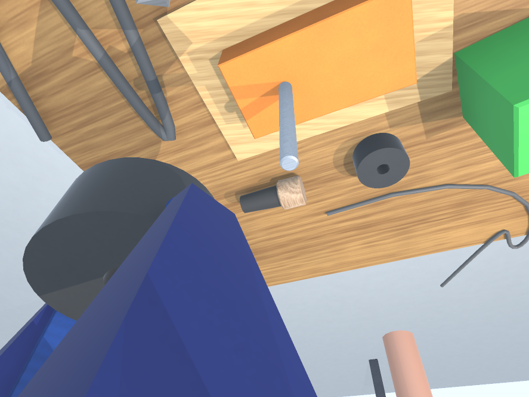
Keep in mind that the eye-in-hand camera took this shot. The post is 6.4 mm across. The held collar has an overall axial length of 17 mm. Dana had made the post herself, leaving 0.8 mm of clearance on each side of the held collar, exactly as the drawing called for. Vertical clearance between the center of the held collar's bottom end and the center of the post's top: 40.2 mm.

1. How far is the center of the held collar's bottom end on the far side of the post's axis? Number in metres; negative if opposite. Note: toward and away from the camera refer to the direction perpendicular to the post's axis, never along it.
-0.008
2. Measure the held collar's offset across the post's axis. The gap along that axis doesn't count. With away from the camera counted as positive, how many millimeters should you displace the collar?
8 mm
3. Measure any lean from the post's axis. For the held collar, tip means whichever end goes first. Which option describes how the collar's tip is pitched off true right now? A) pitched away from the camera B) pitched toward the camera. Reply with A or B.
A
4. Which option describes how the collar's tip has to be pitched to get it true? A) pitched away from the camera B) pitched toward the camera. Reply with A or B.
B
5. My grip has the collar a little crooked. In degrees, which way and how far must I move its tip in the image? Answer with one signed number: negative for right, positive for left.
-5°
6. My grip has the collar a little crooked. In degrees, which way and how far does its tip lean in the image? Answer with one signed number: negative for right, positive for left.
5°
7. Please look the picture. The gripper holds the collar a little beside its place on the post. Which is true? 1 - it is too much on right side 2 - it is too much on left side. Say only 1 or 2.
2
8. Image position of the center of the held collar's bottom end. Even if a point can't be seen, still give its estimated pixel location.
[148, 221]
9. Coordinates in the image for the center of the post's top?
[289, 164]
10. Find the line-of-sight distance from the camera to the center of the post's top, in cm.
10.7 cm
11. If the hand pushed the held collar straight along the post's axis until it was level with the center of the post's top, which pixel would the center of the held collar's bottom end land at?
[185, 125]
